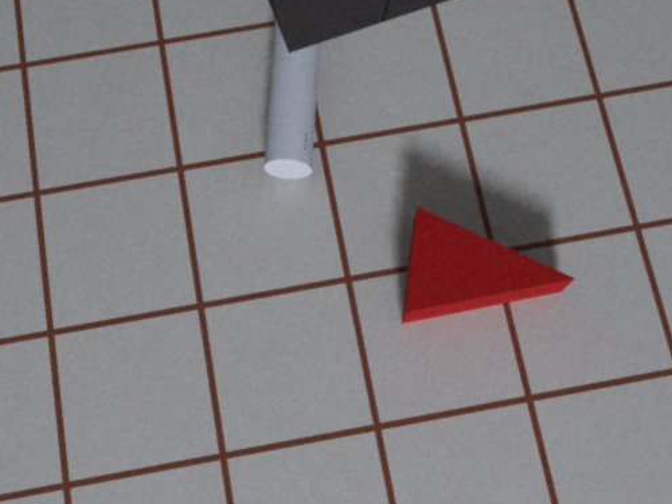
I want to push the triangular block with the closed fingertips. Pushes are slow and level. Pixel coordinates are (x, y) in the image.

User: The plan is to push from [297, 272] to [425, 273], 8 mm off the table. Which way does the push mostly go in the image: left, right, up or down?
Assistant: right

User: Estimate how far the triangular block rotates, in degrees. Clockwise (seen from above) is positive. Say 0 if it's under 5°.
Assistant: 0
